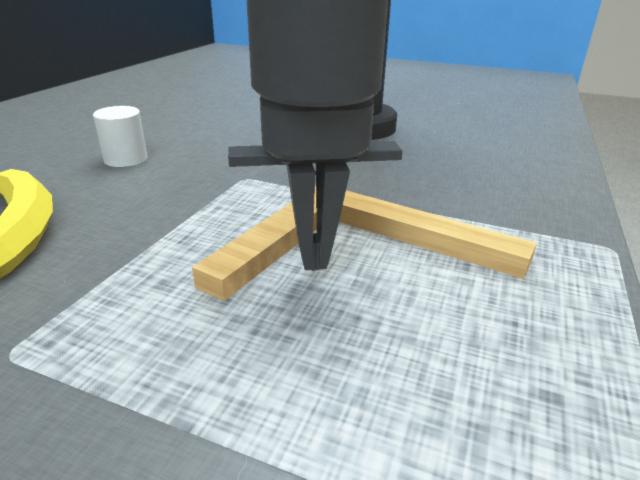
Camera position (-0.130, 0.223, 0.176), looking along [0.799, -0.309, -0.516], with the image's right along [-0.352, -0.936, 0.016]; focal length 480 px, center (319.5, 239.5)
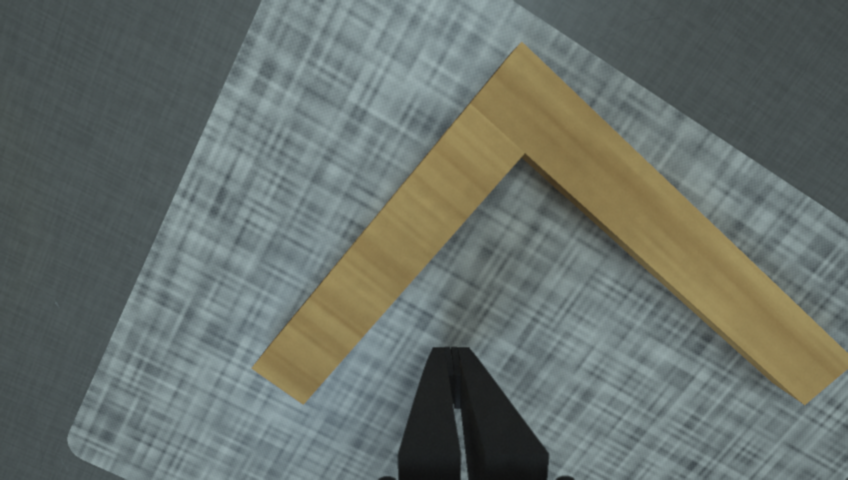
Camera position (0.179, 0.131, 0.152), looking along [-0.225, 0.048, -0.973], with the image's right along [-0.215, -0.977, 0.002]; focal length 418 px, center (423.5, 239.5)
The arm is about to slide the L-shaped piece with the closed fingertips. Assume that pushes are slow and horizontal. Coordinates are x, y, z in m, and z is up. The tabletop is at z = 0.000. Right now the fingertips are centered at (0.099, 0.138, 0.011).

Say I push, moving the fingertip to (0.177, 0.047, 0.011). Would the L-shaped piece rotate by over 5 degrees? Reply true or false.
false

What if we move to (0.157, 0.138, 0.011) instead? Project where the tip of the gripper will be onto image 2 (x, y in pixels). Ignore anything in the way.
(416, 210)
